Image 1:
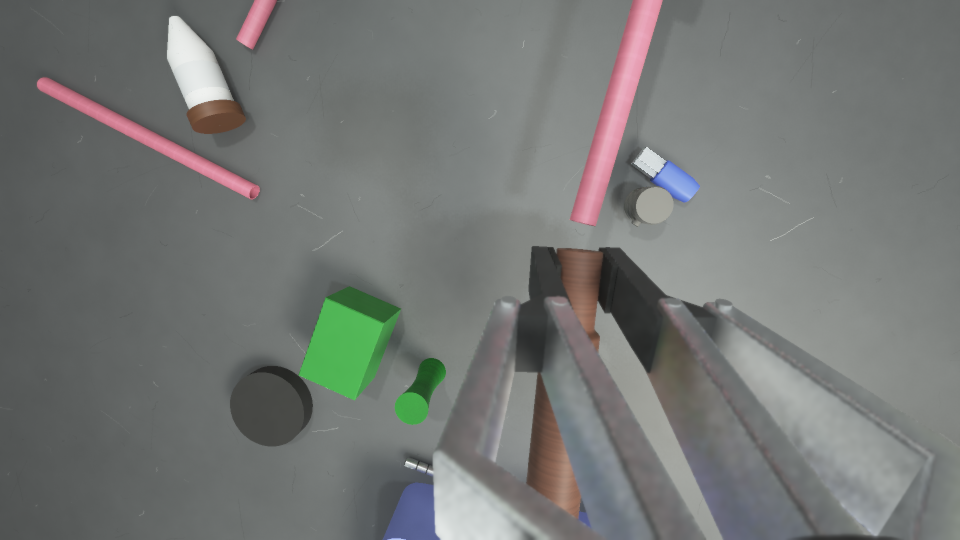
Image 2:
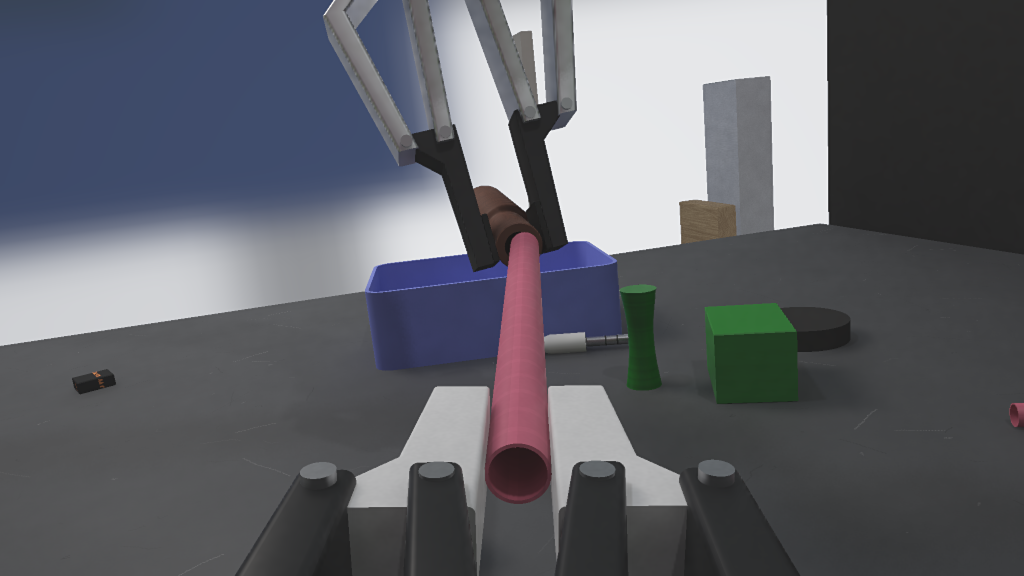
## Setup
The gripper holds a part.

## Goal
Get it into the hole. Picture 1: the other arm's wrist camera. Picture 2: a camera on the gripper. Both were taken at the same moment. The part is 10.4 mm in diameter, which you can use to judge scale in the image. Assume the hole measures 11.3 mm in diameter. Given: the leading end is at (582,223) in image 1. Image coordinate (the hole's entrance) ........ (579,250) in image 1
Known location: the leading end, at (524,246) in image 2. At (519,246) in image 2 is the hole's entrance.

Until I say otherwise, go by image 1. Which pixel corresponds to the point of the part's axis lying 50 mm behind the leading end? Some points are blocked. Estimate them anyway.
(619,95)
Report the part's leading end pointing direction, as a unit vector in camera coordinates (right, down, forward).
[-0.25, 0.96, 0.13]
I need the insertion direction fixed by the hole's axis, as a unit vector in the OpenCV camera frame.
[-0.08, 0.99, 0.12]
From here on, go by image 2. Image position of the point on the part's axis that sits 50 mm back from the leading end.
(523,280)
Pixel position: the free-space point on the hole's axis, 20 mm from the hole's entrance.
(528,256)
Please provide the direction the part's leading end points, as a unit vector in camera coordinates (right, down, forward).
[0.02, -0.27, 0.96]
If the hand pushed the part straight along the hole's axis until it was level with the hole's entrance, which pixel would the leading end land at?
(519,241)
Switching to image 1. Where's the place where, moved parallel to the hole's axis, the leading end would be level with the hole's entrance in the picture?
(579,250)
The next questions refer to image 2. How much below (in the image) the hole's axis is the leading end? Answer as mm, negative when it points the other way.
-2
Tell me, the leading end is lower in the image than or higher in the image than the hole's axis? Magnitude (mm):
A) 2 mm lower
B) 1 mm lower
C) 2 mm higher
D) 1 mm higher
C
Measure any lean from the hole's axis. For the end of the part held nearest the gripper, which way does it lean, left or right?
left
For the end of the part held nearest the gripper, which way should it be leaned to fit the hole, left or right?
right
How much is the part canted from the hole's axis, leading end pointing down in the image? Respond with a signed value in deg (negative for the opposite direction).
-2
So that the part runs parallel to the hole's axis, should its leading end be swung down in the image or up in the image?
down
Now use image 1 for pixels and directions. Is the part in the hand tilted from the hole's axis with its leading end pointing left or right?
left
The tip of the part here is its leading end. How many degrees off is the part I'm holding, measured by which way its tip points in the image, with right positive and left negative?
-10°
